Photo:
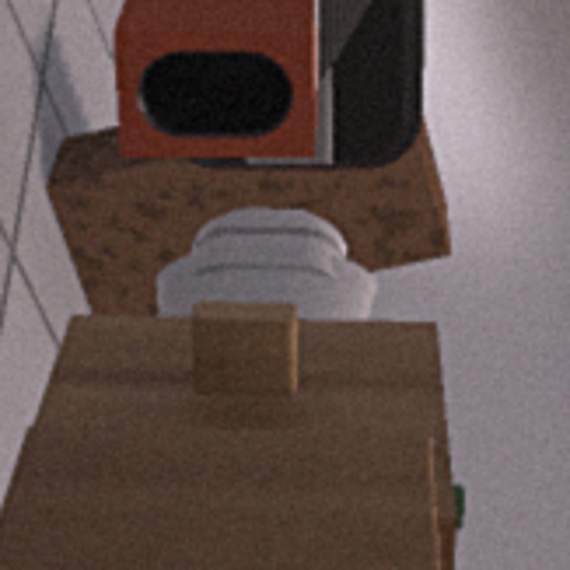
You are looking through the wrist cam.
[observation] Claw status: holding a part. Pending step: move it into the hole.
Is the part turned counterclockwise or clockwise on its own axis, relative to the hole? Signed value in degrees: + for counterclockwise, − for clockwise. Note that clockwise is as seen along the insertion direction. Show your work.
Across its tip, its midline runs from (219, 234) to (323, 236)
Matched to the hole, that would run from (219, 235) to (323, 235)
So it's rolled about 1° clockwise
Answer: -1

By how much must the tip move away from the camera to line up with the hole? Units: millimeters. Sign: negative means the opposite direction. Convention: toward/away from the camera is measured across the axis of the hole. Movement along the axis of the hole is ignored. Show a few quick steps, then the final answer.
Tip at (271, 235), hole at (214, 95)
Gap along the axis ≈ 12.8 mm
Pushed straight in, it lands at (278, 156)
Its miss has a component of 52.3 px farther from the camera
Scale that way ≈ 12.38 px/mm
Offset = 52.3 / 12.38 = 4.2 mm
Answer: -4.2

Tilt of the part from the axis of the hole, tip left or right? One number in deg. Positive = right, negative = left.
1

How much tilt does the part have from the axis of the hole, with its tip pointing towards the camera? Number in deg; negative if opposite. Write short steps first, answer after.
Tip at (271, 235)
30 mm back along its center line: (244, 474)
If it were straight, that would be at (247, 504)
The difference has a component of 28.2 px closer to the camera
At about 16.39 px/mm, that's 28.2 / 16.39 = 1.7 mm
Its rear end leans asin(1.7 / 30) = 3° that way, so its tip points farther from the camera
Answer: -3

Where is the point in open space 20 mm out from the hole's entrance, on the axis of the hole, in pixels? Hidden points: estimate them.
(192, 217)

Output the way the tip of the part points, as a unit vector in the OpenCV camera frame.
[0.04, -0.31, 0.95]

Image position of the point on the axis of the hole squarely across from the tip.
(201, 168)
